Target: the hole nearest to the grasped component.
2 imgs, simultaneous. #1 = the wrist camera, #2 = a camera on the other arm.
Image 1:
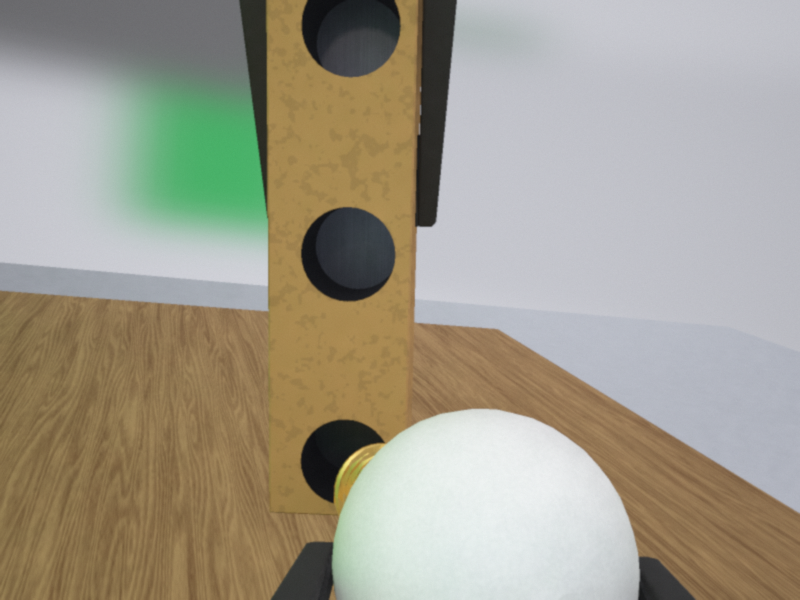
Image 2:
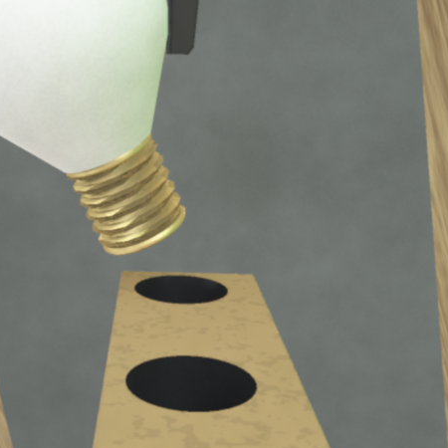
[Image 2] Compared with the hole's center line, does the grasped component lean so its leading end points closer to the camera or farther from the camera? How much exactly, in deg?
Farther, 11°
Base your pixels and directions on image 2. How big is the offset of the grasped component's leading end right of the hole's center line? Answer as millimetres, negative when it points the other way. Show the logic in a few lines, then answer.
Leading end at (145, 231), hole at (181, 288)
Gap along the axis ≈ 16.5 mm
Pushed straight in, it lands at (143, 287)
Its miss has a component of 37.3 px left
Scale that way ≈ 3.47 px/mm
Offset = 37.3 / 3.47 = 10.7 mm
Answer: -10.7
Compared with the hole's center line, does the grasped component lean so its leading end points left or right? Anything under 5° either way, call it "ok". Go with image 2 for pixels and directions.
Right
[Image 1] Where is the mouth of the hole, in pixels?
(345, 462)
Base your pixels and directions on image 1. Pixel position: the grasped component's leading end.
(377, 488)
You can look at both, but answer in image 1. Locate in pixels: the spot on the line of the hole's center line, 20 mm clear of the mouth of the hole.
(336, 491)
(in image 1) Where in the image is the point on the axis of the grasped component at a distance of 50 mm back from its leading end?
(459, 544)
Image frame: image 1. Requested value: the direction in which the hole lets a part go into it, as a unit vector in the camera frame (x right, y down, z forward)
[0.05, -0.16, 0.99]
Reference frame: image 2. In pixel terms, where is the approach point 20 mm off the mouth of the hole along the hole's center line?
(183, 220)
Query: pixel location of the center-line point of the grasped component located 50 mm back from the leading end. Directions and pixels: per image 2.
(66, 62)
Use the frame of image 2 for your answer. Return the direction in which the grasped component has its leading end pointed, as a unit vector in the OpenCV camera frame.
[0.40, 0.81, 0.44]
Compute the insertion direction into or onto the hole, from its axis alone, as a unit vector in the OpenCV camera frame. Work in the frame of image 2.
[-0.02, 0.95, 0.32]
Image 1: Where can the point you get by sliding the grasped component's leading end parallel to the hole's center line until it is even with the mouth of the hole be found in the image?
(381, 465)
